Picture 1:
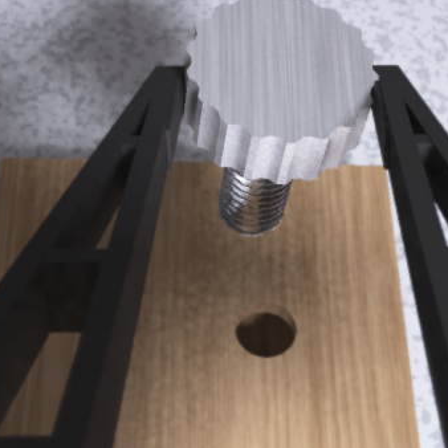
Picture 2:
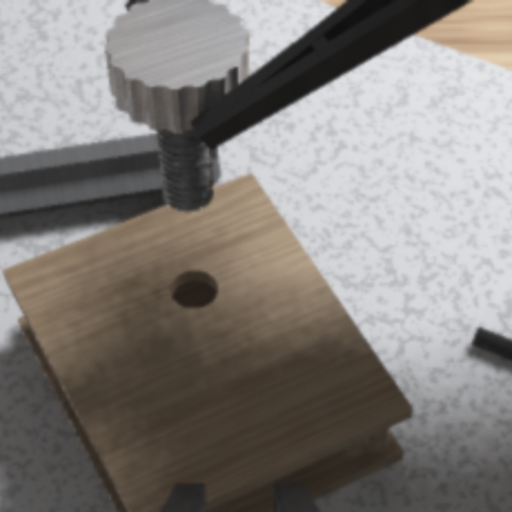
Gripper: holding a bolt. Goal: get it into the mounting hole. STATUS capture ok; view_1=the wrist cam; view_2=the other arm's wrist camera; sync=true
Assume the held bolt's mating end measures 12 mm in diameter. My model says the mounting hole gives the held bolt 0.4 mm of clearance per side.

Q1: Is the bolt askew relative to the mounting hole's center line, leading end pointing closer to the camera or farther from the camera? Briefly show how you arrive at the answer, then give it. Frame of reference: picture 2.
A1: If it were straight, the bolt would be seen about 43° from end-on
It's seen about 47° from end-on
Its top leans 47 - 43 = 4° farther from the camera, so its leading end points closer to the camera
Final answer: closer

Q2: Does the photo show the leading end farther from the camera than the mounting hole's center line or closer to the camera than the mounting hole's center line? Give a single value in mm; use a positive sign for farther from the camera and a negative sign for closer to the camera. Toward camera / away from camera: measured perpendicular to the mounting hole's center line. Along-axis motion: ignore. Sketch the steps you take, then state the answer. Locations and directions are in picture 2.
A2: Picture 2: leading end at (188, 194), mounting hole at (194, 289)
Picture 1: leading end at (250, 209), mounting hole at (265, 329)
Let g be the gap along the axis, d the offset away from picture 2's camera, and s the offset to the right in picture 2
s ≈ 0.5 mm
In picture 2 it looks 21.1 mm out along the axis: 0.63 g + 0.78 d = 21.1
In picture 1 it looks -6.1 mm across the axis (right is positive): 0.98 d - 0.21 s = -6.1
Solving: g = 41.1 mm, d = -6.1 mm
Final answer: -6.1
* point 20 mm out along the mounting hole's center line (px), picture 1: (273, 280)
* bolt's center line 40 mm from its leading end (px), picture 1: (282, 65)
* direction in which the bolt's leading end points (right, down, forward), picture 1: [-0.16, 0.60, 0.78]
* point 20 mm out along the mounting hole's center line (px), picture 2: (190, 237)
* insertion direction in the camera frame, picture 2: [0.00, 0.45, 0.89]
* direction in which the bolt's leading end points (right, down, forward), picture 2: [0.00, 0.50, 0.87]
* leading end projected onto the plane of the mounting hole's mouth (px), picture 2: (197, 307)
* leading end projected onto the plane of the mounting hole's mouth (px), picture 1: (237, 321)
